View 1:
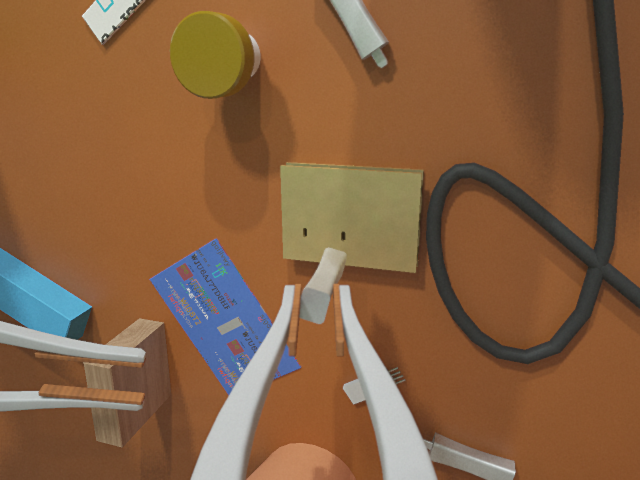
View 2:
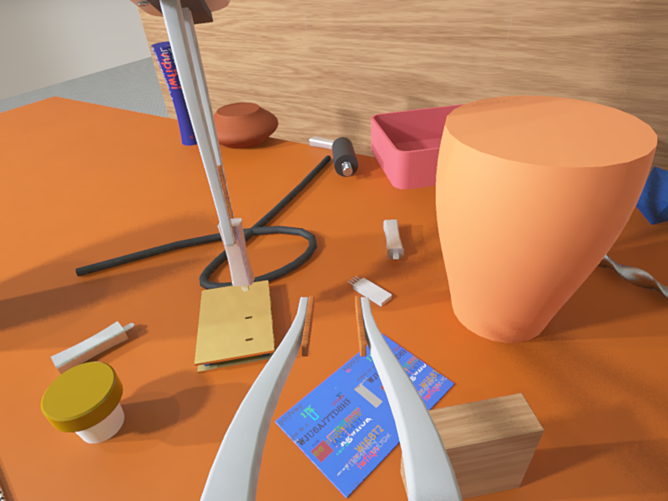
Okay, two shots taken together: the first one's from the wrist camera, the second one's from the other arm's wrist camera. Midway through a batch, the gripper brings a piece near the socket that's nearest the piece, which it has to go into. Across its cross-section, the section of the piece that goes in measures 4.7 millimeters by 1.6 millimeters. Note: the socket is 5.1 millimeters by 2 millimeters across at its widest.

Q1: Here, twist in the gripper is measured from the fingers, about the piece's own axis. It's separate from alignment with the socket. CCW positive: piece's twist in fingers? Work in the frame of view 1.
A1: -13°
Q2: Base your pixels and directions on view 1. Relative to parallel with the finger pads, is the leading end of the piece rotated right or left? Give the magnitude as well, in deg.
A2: 11° right
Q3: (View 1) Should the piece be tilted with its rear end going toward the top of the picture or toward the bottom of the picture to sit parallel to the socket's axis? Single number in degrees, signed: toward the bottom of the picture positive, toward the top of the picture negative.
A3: +1
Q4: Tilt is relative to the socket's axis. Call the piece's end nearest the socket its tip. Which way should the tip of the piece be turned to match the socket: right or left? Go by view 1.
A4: Right
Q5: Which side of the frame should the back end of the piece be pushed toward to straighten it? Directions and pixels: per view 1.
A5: Left
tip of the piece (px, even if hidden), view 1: (336,257)
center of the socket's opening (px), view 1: (343,236)
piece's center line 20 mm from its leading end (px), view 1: (327,274)
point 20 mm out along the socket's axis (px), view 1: (332,251)
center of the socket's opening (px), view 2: (248,317)
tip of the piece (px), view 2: (246,290)
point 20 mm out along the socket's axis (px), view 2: (243,295)
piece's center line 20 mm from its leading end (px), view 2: (239,264)
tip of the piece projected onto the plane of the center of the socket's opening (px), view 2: (251,314)
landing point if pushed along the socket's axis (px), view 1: (347,240)
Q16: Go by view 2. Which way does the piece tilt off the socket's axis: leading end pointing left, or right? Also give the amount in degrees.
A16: 0°
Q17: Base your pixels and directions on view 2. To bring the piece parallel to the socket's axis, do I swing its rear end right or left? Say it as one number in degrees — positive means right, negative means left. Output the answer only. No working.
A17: 0
